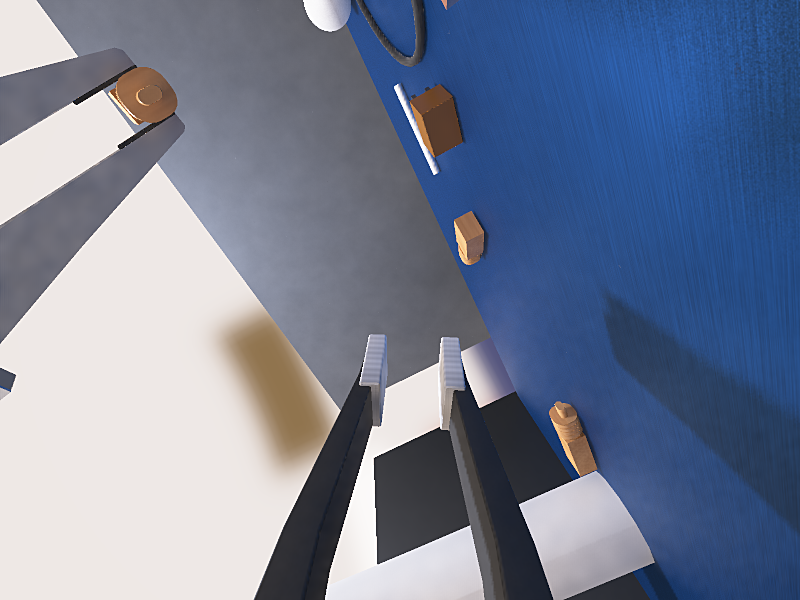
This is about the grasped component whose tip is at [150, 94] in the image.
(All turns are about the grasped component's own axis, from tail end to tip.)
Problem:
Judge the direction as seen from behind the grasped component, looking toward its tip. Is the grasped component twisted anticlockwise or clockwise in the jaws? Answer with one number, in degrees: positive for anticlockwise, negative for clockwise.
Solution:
1.4
